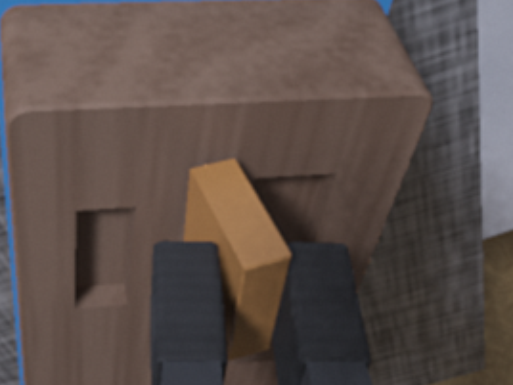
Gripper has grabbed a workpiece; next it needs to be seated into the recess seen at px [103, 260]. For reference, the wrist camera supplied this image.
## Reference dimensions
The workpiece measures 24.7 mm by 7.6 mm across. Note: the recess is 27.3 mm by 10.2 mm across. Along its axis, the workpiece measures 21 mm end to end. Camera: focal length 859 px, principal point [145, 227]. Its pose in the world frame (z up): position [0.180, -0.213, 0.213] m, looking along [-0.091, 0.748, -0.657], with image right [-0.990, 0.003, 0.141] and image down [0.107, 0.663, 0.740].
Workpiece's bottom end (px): [205, 214]
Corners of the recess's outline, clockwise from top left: [75, 210], [135, 207], [127, 304], [74, 308]
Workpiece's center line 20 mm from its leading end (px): [254, 305]
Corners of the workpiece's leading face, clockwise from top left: [189, 167], [233, 157], [219, 254], [180, 265]
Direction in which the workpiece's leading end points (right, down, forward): [-0.33, -0.72, 0.61]
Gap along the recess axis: 0.21 cm
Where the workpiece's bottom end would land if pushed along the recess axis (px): [203, 205]
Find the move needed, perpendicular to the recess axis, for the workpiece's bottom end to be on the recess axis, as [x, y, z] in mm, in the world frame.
[17.7, 11.9, 0.0]
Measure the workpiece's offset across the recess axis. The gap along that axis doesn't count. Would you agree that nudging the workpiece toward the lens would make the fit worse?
Yes
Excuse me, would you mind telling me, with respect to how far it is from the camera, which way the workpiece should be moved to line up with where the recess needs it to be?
Farther from the camera
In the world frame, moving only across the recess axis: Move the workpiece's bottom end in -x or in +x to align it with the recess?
+x
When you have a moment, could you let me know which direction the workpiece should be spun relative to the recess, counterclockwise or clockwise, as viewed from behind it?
Clockwise
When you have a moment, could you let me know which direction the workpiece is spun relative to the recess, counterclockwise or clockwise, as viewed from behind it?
Counterclockwise
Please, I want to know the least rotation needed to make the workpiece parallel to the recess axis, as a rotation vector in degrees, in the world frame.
[1, 11, 0]
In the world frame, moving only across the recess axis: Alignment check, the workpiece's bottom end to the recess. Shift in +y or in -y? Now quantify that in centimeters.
+y, 1.19 cm
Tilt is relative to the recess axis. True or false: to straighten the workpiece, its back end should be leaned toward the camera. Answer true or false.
true
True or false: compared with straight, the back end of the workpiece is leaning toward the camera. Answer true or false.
false
